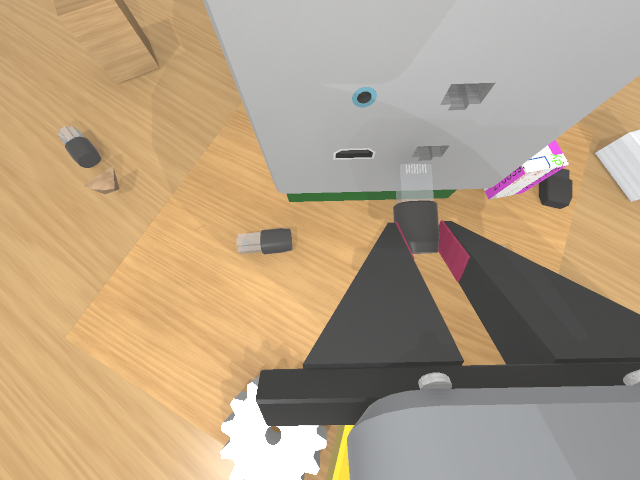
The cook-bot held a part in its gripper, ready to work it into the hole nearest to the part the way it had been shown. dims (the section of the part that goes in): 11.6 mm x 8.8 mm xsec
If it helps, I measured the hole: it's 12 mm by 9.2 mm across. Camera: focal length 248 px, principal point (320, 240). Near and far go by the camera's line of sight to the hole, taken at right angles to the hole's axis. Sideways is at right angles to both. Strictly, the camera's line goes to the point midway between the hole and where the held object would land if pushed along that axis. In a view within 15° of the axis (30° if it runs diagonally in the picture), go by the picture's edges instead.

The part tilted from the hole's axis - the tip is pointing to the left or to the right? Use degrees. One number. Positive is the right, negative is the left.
+5
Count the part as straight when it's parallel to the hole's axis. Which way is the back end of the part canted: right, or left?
It's canted left.
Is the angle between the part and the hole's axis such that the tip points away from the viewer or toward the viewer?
toward
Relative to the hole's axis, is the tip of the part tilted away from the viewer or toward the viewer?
toward
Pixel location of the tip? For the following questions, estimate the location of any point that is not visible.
(412, 166)
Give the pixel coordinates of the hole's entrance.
(429, 151)
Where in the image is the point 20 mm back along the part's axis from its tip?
(415, 217)
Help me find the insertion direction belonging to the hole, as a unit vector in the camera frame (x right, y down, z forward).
[-0.02, -0.96, 0.29]
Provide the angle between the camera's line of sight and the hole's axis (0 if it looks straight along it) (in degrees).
57
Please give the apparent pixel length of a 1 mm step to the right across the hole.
2.9
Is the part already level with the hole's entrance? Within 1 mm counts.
no
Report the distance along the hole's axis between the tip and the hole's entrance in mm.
5.3 mm
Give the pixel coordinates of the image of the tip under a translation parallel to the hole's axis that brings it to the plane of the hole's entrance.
(410, 154)
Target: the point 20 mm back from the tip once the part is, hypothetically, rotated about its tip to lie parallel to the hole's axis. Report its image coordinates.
(419, 214)
